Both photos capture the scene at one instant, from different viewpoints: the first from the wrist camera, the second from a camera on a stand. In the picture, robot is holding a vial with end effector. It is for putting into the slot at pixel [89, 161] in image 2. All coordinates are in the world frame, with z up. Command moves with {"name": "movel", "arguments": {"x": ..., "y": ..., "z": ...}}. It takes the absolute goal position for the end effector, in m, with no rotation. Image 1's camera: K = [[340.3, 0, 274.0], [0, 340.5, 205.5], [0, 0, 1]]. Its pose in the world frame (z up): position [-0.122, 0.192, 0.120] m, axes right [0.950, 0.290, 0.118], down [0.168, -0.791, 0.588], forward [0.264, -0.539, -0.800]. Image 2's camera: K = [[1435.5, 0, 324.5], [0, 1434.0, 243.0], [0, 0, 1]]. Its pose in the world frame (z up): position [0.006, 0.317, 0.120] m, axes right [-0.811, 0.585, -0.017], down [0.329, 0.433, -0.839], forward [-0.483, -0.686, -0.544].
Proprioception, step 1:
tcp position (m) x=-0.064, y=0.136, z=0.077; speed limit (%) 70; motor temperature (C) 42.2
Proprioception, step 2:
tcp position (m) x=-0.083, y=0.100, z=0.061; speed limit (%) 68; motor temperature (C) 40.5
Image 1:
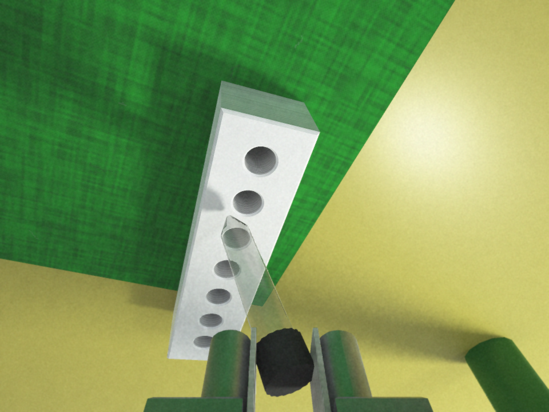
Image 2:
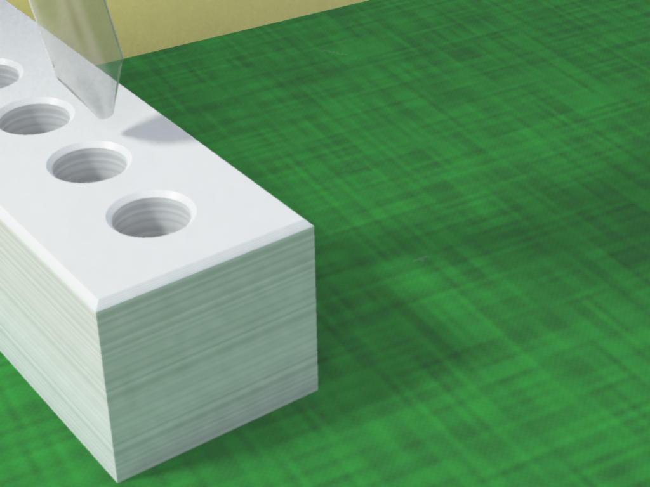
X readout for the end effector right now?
-0.083
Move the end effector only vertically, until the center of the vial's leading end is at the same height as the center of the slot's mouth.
{"name": "movel", "arguments": {"x": -0.083, "y": 0.100, "z": 0.056}}
